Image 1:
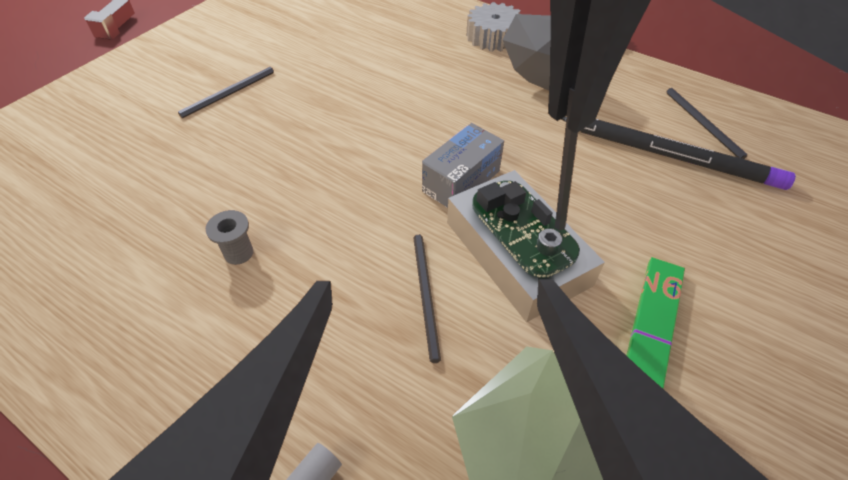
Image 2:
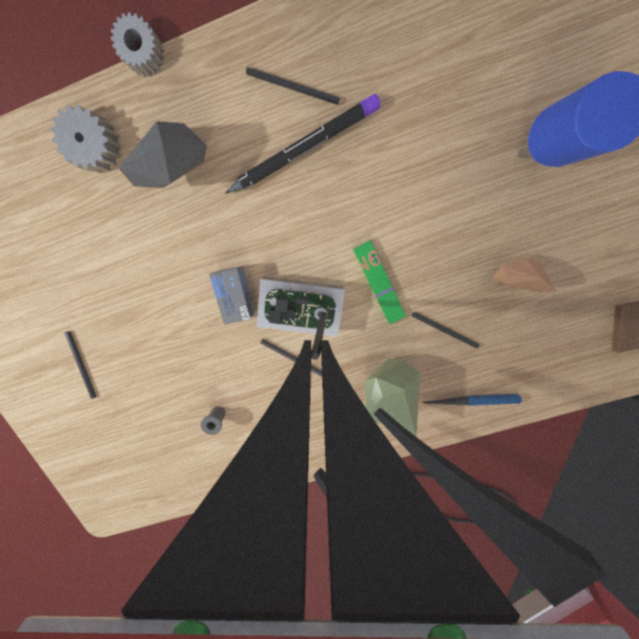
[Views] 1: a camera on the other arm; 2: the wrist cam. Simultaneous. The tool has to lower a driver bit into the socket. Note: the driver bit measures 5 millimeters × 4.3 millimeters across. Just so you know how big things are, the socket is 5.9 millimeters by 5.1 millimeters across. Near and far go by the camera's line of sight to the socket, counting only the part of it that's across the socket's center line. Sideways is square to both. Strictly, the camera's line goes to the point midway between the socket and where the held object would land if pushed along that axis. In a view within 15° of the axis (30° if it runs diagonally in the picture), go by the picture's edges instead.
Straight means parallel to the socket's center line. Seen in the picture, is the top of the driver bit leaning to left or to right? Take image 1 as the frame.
left

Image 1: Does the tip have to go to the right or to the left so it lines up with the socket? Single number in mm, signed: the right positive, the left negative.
-3
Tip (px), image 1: (560,226)
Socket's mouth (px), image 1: (550,237)
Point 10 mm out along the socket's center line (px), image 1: (555,222)
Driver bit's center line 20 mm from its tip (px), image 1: (564,193)
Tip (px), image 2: (323,314)
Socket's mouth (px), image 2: (320,314)
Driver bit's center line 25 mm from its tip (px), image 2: (321,326)
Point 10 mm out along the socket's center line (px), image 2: (321,317)
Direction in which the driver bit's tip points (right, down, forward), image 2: [0.11, -0.34, 0.94]
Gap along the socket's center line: 7 mm
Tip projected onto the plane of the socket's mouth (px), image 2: (323,311)
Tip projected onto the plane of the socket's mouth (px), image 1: (556,237)

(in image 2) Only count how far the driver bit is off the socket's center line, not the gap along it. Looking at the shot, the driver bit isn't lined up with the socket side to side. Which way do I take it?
Left

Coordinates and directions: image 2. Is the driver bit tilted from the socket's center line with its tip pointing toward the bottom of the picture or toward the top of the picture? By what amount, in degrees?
Up, 4°

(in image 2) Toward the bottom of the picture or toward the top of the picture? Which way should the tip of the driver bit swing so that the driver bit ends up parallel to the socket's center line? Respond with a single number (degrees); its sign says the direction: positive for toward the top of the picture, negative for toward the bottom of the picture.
-4
